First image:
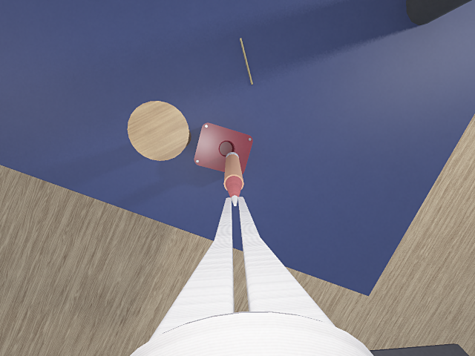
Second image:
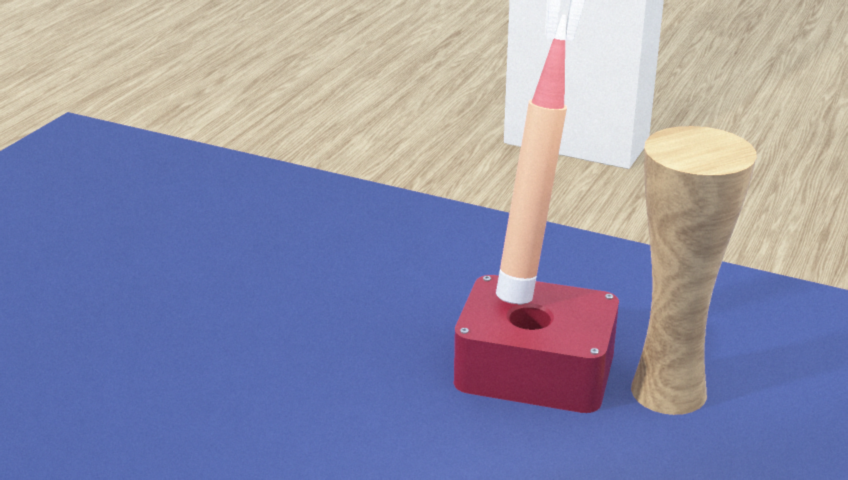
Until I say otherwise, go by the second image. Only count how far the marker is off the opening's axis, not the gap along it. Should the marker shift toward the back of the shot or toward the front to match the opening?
Toward the front

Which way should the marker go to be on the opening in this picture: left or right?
right

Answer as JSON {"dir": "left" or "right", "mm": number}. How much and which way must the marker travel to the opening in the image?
{"dir": "right", "mm": 8.8}

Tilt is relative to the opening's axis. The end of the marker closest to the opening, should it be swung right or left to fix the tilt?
It should be swung right.

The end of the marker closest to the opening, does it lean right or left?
It leans left.

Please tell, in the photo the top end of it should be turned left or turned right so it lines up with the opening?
left

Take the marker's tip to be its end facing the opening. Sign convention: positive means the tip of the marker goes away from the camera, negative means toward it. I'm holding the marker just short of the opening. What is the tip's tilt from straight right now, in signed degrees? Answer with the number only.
-10

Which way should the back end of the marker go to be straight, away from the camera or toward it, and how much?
Toward the camera, 10 degrees.

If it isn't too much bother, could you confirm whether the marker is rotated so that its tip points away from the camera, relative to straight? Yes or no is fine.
No
